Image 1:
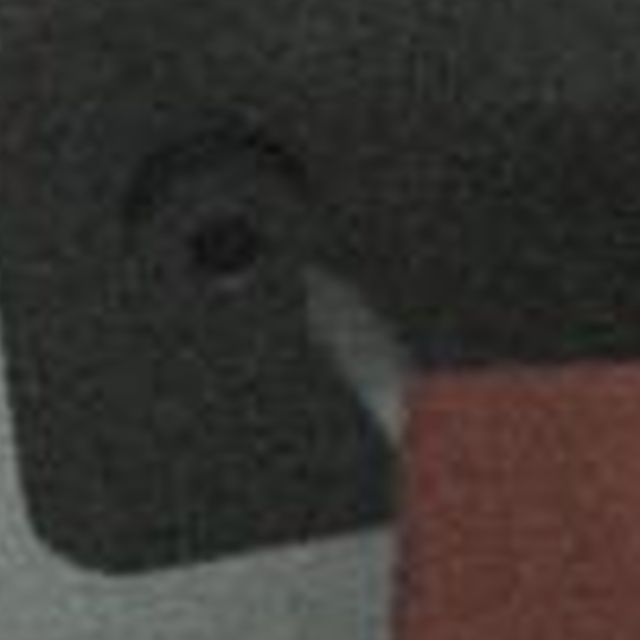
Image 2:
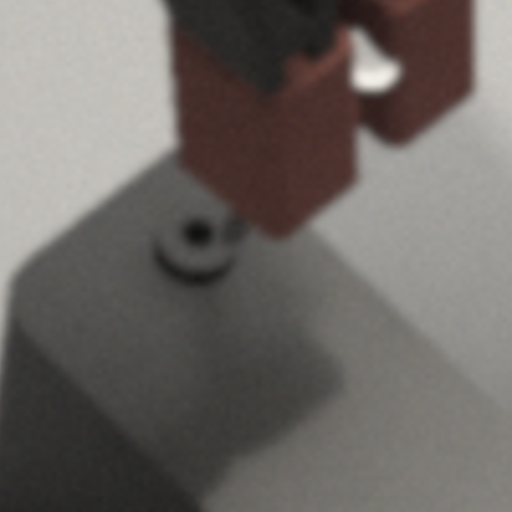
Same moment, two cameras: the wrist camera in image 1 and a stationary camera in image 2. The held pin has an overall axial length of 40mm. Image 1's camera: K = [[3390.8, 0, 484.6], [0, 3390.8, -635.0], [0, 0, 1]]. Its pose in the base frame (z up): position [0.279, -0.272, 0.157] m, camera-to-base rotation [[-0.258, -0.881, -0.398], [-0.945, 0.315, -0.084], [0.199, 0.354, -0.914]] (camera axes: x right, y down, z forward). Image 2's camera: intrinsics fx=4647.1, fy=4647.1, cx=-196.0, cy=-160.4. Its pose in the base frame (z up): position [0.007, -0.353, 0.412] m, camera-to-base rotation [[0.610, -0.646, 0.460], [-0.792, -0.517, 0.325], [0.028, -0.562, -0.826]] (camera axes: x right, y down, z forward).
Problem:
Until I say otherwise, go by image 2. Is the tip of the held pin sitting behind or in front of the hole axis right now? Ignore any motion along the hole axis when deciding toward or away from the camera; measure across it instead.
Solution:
in front

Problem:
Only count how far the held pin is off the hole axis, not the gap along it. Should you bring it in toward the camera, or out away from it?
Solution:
Out away from it

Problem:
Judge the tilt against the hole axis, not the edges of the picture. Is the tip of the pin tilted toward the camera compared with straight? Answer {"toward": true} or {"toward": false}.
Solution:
{"toward": false}

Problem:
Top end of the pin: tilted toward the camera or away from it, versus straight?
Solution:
Toward

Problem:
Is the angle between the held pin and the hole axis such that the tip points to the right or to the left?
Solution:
left

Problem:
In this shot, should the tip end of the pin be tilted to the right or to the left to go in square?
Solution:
It should be tilted to the right.
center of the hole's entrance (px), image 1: (226, 252)
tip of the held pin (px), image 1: (306, 267)
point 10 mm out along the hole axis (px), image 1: (262, 416)
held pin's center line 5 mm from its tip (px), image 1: (352, 332)
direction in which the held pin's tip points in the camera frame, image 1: [-0.39, -0.25, 0.88]
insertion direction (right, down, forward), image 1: [-0.20, -0.35, 0.91]
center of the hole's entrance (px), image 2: (197, 232)
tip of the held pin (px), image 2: (221, 246)
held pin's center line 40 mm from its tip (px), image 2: (365, 61)
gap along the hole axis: 1.7 mm
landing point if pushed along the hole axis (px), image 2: (219, 255)
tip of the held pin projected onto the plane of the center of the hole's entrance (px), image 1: (300, 241)

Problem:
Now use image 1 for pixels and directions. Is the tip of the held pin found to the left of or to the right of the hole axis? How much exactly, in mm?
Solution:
right, 2.9 mm

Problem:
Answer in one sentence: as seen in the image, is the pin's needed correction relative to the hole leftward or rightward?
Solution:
Its needed correction is leftward.
